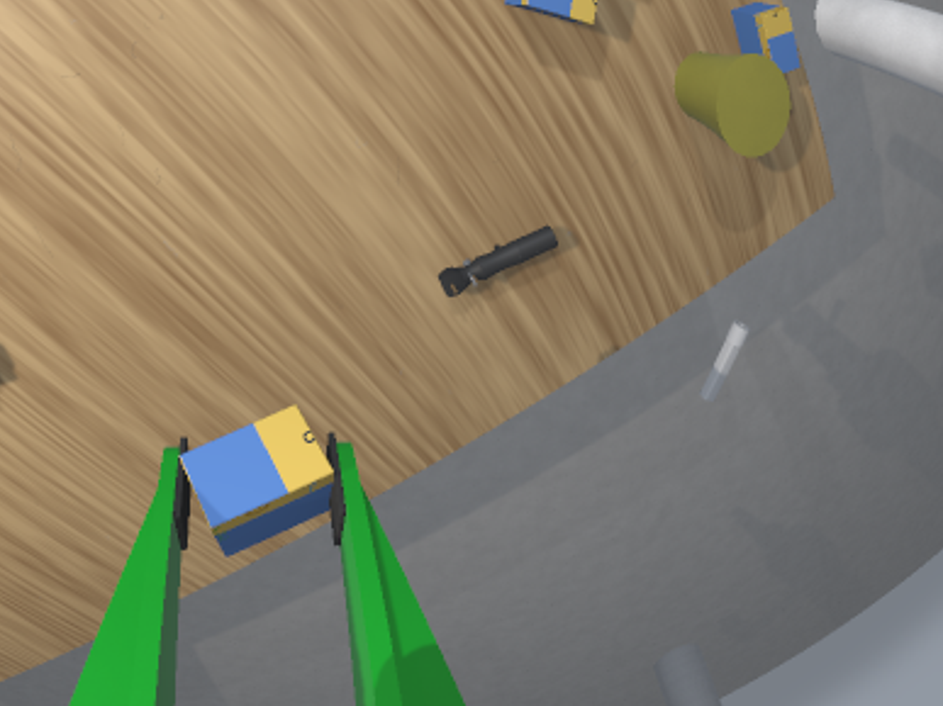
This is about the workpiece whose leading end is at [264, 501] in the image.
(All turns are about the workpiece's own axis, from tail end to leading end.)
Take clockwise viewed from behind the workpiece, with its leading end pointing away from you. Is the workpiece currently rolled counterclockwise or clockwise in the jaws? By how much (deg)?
counterclockwise, 23°

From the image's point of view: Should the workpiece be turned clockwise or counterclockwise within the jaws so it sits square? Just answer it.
clockwise
